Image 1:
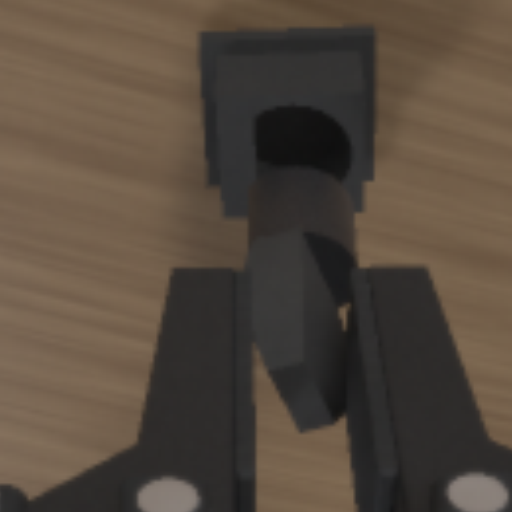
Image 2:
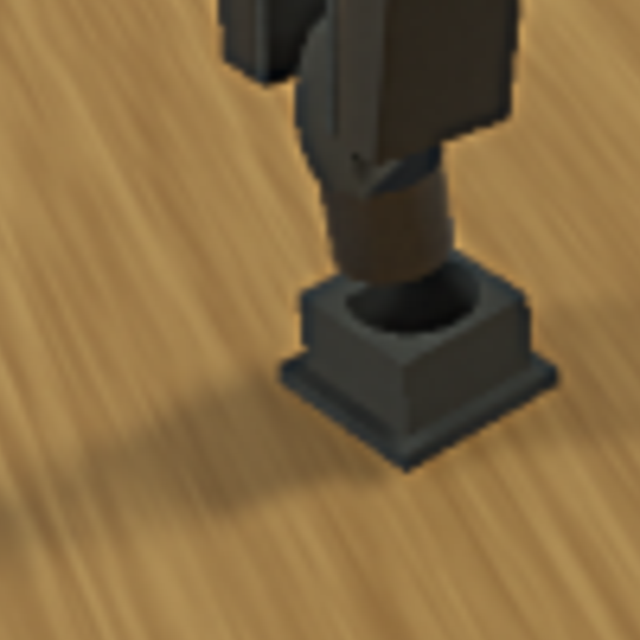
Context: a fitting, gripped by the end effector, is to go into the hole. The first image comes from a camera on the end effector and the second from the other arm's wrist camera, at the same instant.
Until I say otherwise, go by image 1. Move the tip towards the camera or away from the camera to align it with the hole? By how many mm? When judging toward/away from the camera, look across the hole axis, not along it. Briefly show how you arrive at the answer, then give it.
Image 1: tip at (295, 209), hole at (292, 156)
Image 2: tip at (391, 247), hole at (413, 293)
Let g be the gap along the axis, d the offset away from image 1's camera, and s the offset to the right in image 1
s ≈ 0.0 mm
In image 1 it looks 5.9 mm out along the axis: 0.55 g + 0.83 d = 5.9
In image 2 it looks 4.8 mm out along the axis: 0.81 g - 0.38 d - 0.46 s = 4.8
Solving: g = 7.1 mm, d = 2.4 mm
Final answer: 2.4 mm towards
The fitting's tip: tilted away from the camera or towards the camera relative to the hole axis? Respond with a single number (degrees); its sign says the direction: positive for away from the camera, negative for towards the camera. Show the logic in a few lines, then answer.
If it were straight, the fitting would be seen about 36° from end-on
It's seen about 40° from end-on
Its tail end leans 40 - 36 = 4° away from the camera, so its tip points towards the camera
Final answer: -4
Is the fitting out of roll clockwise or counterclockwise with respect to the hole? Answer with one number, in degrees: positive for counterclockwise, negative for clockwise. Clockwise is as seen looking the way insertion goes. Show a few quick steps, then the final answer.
Across its tip, its midline runs from (255, 221) to (336, 198)
Matched to the hole, that would run from (252, 210) to (339, 208)
So it's rolled about 18° counterclockwise
Final answer: 18
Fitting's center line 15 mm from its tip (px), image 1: (298, 302)
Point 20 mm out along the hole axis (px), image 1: (299, 264)
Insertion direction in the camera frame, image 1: [-0.03, -0.51, 0.86]
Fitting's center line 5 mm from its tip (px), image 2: (385, 207)
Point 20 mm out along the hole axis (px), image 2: (402, 130)
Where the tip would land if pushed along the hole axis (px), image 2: (396, 304)
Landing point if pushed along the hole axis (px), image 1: (293, 174)
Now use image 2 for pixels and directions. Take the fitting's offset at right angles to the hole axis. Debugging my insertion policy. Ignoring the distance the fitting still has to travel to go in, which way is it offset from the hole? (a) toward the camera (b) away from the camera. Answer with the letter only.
a
